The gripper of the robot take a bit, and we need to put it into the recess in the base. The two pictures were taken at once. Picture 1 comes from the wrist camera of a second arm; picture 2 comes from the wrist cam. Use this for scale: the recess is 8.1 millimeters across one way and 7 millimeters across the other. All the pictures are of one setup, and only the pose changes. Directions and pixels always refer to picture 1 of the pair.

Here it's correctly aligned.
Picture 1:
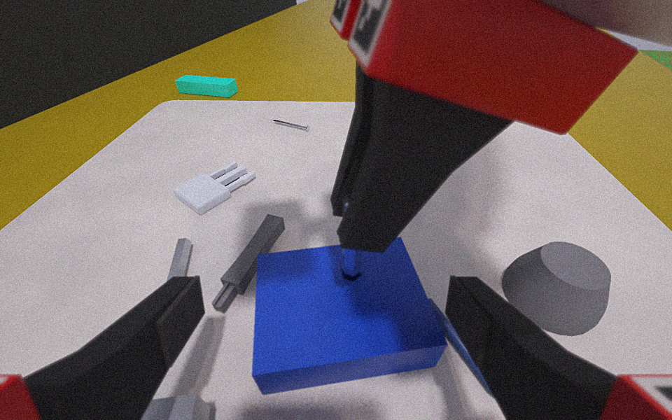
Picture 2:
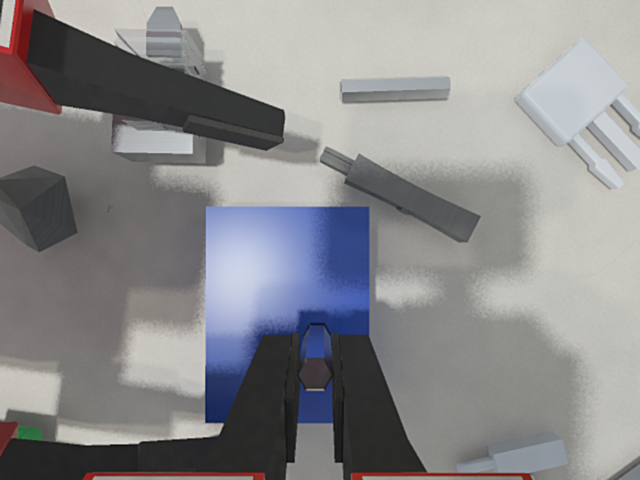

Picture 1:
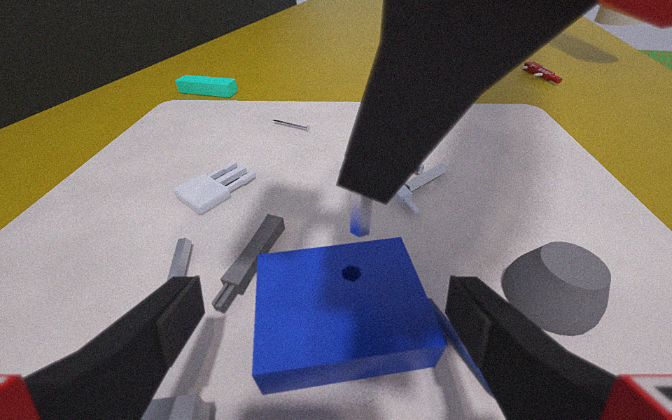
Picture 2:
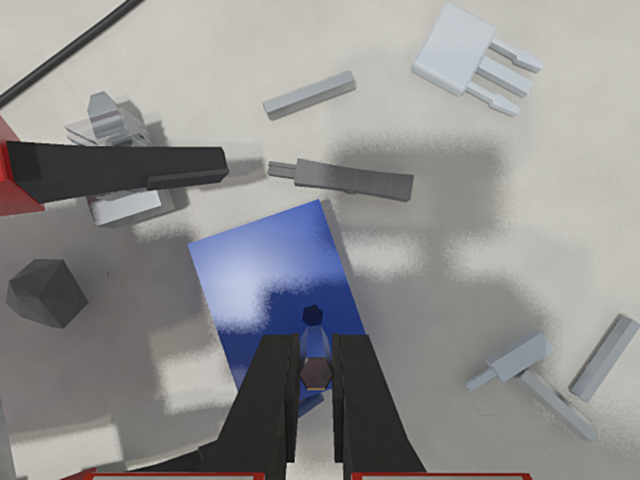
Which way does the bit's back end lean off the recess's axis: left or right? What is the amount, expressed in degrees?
0°
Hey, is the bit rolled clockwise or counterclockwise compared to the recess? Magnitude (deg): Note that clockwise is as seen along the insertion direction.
19° clockwise
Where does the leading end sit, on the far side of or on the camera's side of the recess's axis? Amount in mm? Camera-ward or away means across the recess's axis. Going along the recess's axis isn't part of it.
0.6 mm to the far side
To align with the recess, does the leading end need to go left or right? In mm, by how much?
2.4 mm left
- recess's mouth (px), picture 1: [351, 272]

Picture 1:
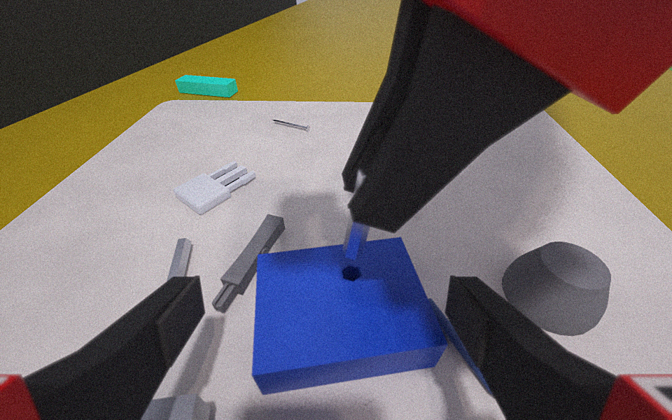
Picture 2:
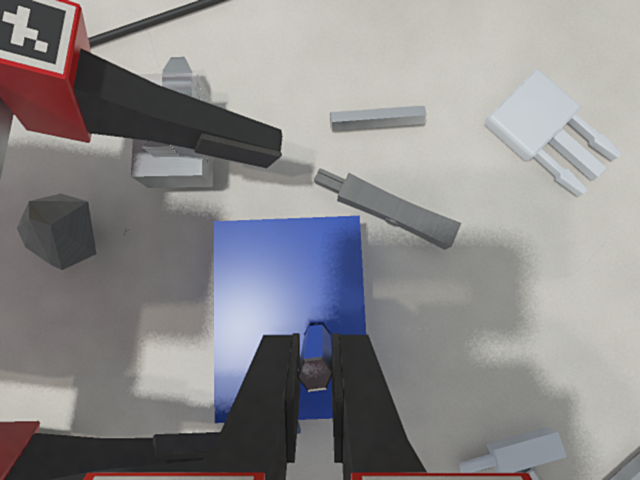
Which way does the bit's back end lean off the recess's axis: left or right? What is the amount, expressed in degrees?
7° right
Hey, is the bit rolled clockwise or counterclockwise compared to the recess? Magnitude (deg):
5° counterclockwise
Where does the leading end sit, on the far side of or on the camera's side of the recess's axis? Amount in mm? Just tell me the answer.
0.0 mm
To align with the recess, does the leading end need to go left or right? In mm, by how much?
0.0 mm
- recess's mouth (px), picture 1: [351, 272]
